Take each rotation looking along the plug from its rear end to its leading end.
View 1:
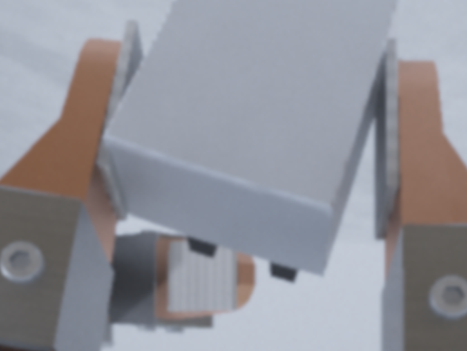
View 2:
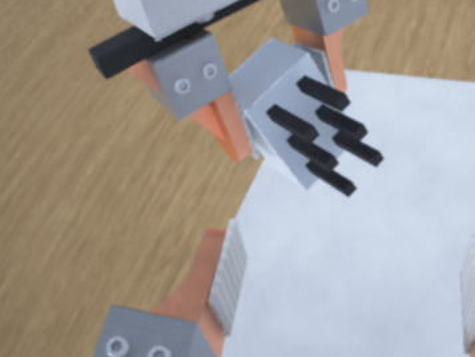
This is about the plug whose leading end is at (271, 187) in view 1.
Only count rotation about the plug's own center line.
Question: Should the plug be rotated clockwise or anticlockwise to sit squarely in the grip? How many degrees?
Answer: 14.3° anticlockwise
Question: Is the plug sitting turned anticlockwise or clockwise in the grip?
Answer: Clockwise
